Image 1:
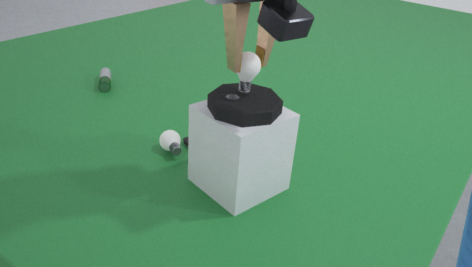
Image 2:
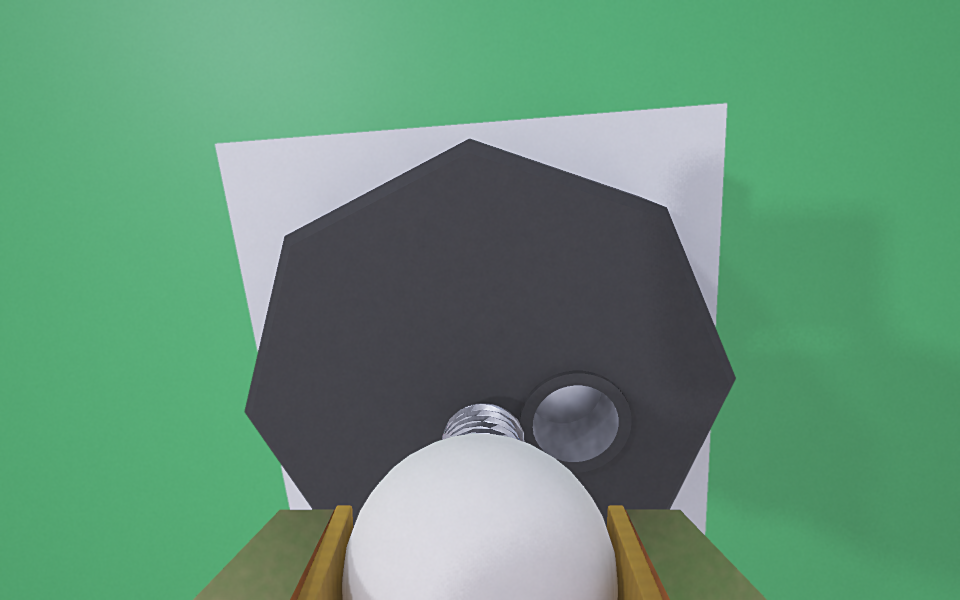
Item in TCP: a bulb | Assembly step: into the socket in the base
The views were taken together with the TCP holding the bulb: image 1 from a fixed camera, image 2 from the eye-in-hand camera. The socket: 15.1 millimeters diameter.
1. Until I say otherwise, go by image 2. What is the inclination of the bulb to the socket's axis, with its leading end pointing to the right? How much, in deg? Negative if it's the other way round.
0
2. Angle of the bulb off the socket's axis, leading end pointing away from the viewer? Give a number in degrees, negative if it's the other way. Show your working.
If it were straight, the bulb would be seen about 31° from end-on
It's seen about 27° from end-on
Its rear end leans 31 - 27 = 4° toward the viewer, so its leading end points away from the viewer
Answer: 4
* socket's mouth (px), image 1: (232, 96)
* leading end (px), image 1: (244, 90)
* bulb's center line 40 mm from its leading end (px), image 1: (248, 58)
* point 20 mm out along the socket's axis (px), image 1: (233, 80)
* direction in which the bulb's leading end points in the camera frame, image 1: [-0.12, 0.84, 0.53]
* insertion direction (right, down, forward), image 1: [-0.07, 0.87, 0.49]
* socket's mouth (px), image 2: (575, 424)
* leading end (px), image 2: (483, 439)
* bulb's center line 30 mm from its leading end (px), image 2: (480, 561)
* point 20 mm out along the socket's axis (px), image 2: (599, 496)
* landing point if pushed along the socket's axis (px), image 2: (482, 425)
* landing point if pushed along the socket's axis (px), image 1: (243, 94)
